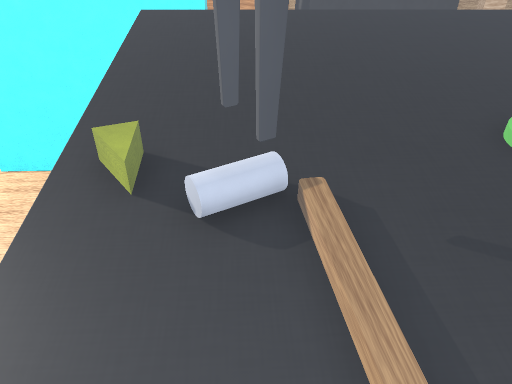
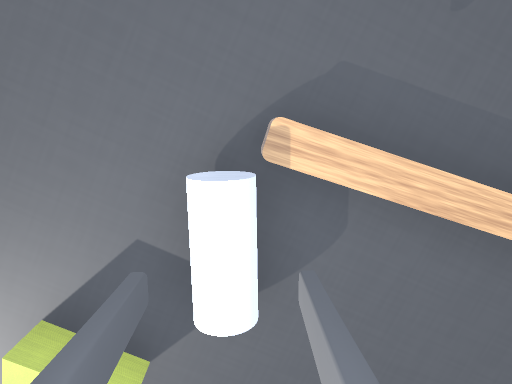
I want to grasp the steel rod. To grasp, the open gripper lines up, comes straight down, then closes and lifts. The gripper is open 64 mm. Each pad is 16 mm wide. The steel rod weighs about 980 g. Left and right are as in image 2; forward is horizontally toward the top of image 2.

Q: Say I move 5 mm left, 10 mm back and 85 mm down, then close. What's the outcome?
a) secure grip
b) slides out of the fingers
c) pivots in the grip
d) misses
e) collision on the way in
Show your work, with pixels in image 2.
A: Open fingertips: (175, 243) and (271, 242)
Their height above the table: 5 mm
Way in: clear.
The fingers overlap it by 37 mm from their tips.
Width at the pads: 41 mm
Once gripped, the pads press on it head-on.
Weight: about 980 g
Center of mass: (223, 249), 1 mm horizontally from the middle of where it's gripped
The pads can hold that.
Answer: a

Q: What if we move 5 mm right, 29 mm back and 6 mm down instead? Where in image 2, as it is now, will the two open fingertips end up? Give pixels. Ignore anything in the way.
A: (166, 340) and (306, 337)

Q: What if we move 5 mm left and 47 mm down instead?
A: (162, 248) and (277, 247)

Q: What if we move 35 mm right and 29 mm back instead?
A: (232, 348) and (376, 346)
